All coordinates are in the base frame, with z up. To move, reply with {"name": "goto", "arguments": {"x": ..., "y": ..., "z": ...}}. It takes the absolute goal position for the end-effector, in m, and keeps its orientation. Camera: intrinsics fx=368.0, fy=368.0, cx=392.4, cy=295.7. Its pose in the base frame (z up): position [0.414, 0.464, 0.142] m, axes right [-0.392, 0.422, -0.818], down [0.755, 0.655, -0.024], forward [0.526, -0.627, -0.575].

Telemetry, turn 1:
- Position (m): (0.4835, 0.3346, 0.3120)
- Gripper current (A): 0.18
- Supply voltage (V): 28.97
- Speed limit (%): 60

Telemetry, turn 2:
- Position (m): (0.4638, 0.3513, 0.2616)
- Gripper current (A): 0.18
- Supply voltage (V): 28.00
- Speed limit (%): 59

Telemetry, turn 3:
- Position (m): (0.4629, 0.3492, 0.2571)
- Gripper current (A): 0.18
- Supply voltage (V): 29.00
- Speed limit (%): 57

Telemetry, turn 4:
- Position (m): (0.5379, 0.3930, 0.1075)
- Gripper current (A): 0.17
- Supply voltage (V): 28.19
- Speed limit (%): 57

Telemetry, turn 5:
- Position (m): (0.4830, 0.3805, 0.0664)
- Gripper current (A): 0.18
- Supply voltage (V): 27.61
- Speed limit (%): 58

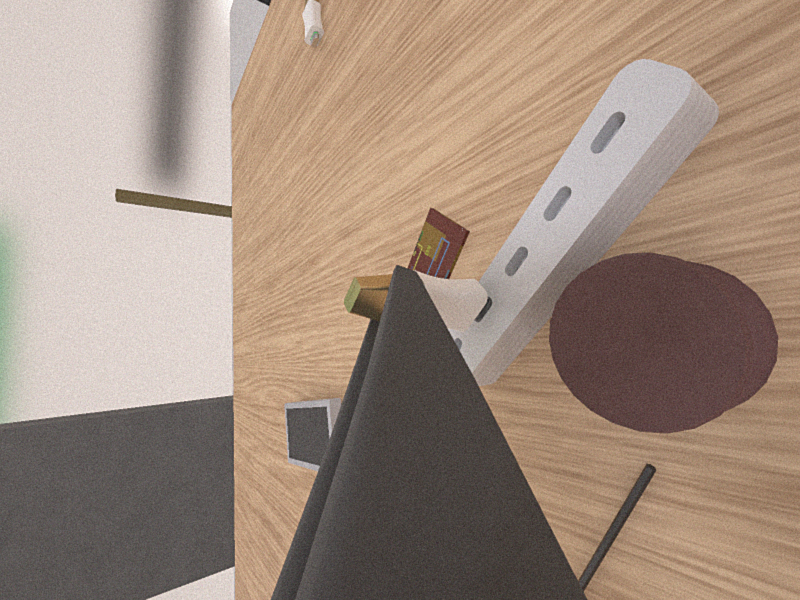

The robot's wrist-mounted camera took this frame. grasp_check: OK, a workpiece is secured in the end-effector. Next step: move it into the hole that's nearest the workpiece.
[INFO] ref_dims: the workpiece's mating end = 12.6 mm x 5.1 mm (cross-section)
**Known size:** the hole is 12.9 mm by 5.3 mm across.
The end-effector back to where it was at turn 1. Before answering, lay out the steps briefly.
Now at (0.4830, 0.3805, 0.0664)
Move by (0.0005, -0.0459, 0.2456)
x: 0.4830 + 0.0005 = 0.4835
y: 0.3805 - 0.0459 = 0.3346
z: 0.0664 + 0.2456 = 0.3120
Answer: {"name": "goto", "arguments": {"x": 0.4835, "y": 0.3346, "z": 0.3120}}

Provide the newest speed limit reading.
58%
